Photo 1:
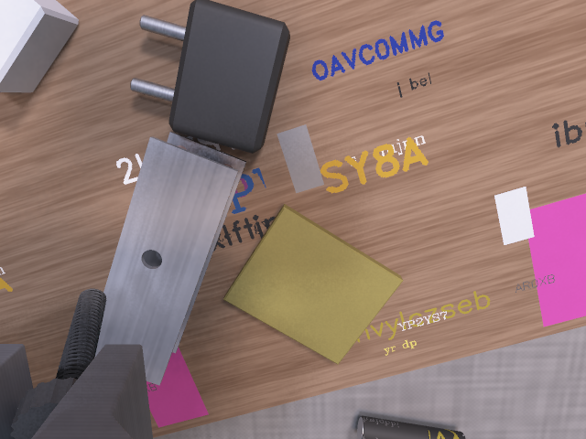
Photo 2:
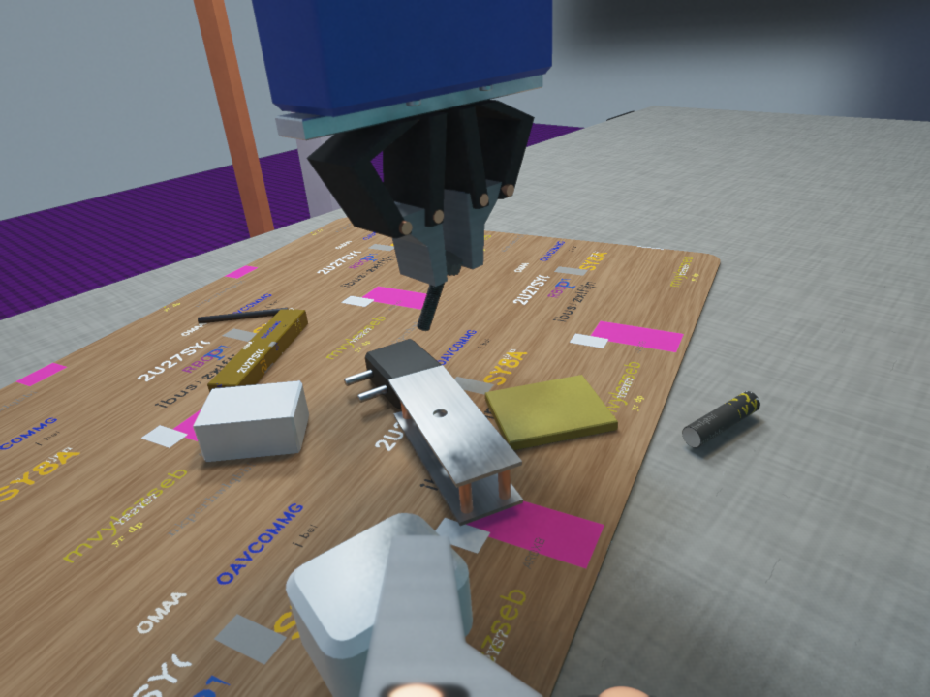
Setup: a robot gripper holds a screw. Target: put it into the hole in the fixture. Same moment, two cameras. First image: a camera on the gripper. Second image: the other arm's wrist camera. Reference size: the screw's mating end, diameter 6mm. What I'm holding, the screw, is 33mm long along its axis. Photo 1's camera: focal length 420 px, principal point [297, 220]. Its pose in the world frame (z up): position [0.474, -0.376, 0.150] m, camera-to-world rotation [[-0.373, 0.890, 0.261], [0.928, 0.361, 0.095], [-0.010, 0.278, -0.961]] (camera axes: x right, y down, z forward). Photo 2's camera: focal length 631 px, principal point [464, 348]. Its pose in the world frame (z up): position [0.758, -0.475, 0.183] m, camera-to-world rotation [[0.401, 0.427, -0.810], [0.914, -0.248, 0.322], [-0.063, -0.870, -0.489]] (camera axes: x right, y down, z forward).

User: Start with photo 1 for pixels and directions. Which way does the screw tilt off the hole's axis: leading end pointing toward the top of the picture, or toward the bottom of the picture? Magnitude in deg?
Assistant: 15° up
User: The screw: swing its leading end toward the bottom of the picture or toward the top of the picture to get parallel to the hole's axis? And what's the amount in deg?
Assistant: 15° down
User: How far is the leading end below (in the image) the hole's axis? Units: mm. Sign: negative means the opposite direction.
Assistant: -6.4
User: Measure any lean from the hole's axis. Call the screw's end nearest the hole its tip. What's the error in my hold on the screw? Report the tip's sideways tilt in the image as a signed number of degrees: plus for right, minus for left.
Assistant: -14°
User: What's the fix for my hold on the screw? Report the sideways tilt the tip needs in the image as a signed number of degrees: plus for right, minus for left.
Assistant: 14°
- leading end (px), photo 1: [93, 297]
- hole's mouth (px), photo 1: [151, 259]
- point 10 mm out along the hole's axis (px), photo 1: [140, 271]
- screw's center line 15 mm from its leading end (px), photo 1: [80, 347]
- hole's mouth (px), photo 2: [440, 413]
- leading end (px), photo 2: [423, 327]
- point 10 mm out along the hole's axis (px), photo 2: [438, 394]
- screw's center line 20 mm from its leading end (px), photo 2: [436, 286]
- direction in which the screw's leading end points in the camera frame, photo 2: [-0.30, 0.83, 0.47]
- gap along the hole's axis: 40.4 mm
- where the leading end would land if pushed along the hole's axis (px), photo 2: [431, 407]
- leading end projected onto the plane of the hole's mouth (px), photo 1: [152, 241]
